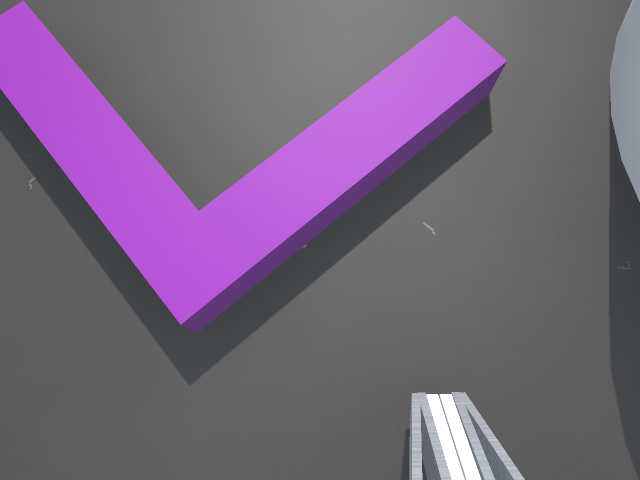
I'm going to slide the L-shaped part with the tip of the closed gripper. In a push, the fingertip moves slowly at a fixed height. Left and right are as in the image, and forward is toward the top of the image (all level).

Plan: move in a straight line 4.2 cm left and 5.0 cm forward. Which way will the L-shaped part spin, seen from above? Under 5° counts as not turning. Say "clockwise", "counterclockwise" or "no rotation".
no rotation

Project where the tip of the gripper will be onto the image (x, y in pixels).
[230, 165]
